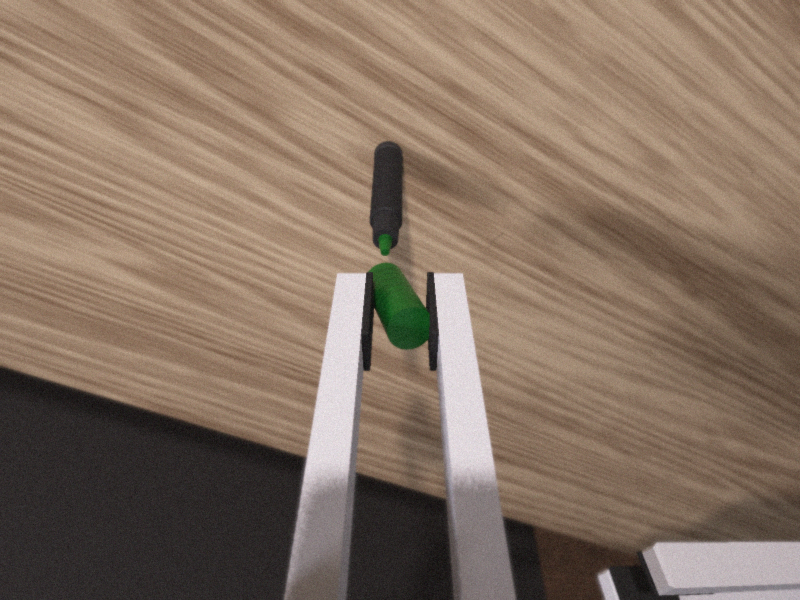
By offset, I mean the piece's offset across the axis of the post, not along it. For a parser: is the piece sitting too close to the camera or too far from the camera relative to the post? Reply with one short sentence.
It is too far from the camera.
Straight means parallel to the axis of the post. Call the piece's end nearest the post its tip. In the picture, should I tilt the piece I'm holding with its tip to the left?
No
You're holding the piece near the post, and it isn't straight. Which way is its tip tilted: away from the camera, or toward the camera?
away
